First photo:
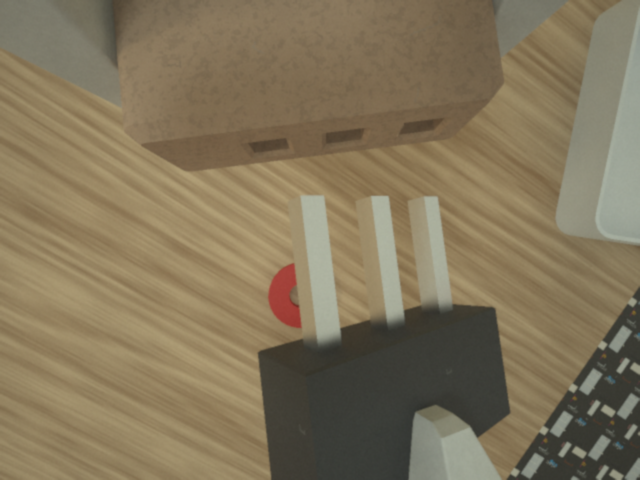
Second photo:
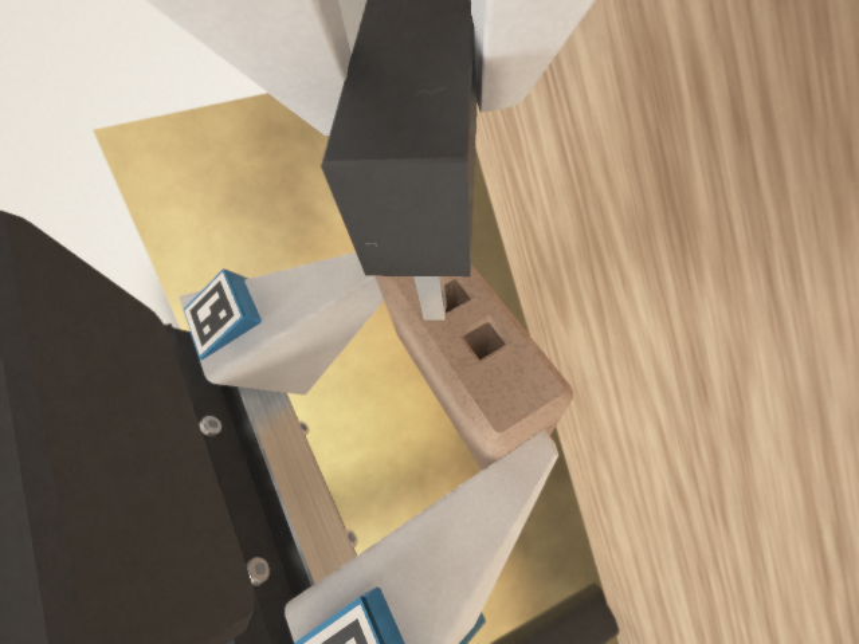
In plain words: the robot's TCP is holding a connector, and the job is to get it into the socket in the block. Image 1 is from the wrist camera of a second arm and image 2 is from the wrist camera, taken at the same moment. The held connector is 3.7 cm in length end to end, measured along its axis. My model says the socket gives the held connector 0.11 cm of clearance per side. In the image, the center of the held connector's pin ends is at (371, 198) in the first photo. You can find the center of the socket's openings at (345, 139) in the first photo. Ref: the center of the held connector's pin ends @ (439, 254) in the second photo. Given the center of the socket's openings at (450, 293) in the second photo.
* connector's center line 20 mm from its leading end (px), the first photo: (388, 328)
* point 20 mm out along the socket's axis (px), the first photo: (361, 266)
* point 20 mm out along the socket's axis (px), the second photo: (443, 227)
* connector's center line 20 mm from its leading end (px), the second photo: (428, 168)
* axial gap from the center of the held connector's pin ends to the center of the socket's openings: 9.7 mm
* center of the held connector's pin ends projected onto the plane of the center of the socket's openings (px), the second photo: (443, 283)
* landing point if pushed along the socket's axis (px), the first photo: (364, 137)

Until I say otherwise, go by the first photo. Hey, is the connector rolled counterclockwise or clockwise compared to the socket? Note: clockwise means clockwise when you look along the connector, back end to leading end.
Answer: clockwise

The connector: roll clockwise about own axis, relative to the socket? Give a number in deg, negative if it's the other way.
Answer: 35

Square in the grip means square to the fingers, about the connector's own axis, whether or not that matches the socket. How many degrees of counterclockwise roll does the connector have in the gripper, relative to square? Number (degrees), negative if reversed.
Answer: -10

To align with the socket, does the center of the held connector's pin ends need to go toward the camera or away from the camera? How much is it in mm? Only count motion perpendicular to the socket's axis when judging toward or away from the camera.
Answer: toward, 0.5 mm

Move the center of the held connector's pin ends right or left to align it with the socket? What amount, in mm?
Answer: left, 2.9 mm

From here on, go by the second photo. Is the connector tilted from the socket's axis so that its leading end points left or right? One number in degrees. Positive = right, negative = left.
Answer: 0

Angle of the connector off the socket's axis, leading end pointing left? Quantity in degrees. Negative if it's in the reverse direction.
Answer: 0
